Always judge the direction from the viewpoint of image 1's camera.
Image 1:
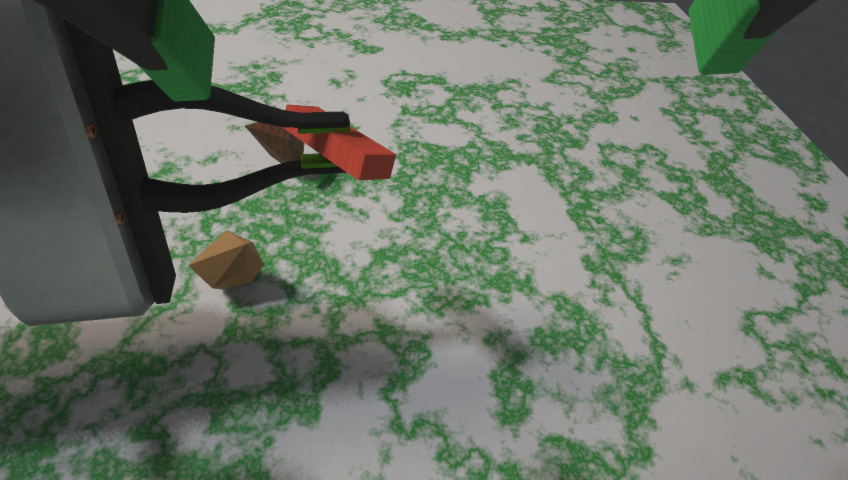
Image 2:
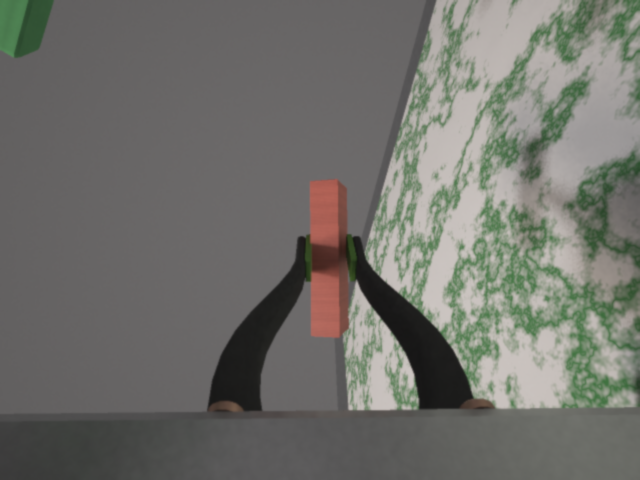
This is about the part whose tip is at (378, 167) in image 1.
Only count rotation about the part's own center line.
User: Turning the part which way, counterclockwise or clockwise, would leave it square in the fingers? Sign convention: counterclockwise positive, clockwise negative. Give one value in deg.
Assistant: 17

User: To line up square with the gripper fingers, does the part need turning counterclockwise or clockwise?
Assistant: Counterclockwise
